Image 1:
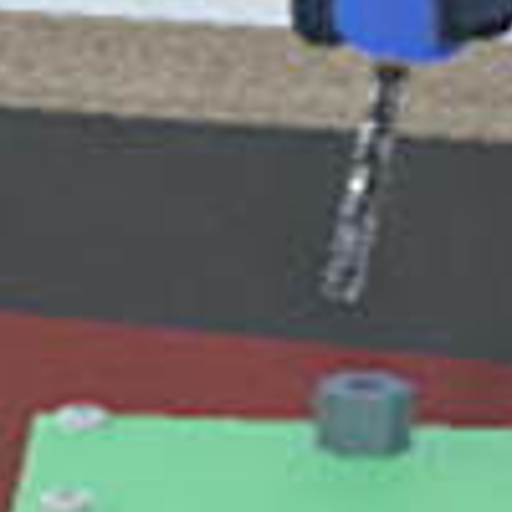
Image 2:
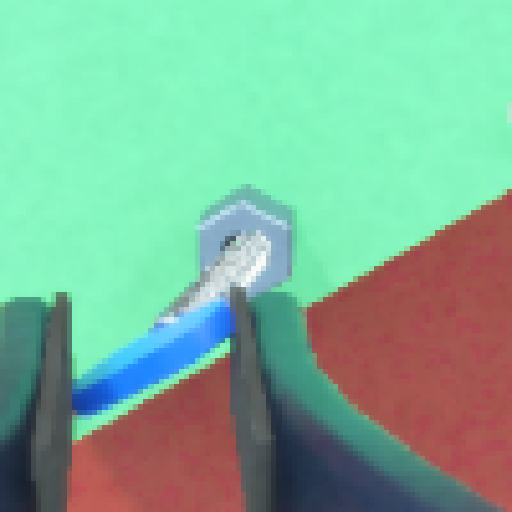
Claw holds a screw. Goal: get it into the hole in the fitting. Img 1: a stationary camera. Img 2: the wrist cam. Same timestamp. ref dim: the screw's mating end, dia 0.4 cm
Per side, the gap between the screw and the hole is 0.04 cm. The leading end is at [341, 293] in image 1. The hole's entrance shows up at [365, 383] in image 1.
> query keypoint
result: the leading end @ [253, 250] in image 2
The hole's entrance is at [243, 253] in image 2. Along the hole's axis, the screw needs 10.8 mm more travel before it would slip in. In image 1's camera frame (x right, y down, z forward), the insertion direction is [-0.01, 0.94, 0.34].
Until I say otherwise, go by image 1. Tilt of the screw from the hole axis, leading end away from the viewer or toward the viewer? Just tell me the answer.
away

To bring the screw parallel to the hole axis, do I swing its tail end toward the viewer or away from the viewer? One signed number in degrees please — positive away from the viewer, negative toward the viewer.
5
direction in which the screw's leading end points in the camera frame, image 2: [0.25, -0.37, 0.90]
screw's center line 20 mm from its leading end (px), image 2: [196, 311]

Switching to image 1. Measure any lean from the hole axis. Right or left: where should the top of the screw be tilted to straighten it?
left

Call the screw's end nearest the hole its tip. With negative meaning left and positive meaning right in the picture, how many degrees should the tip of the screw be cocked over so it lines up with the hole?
9°
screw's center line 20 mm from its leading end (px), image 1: [379, 122]
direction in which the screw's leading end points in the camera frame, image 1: [-0.15, 0.89, 0.44]
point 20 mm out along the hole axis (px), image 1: [375, 209]
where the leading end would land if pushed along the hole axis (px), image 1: [336, 386]
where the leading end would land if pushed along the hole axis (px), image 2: [260, 221]

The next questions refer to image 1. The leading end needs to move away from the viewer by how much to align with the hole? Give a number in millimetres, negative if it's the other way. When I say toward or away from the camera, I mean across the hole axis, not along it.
2.0
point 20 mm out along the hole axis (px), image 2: [226, 312]

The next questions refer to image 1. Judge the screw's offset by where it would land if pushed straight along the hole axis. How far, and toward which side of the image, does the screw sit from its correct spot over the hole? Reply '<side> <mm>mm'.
left 3.3mm
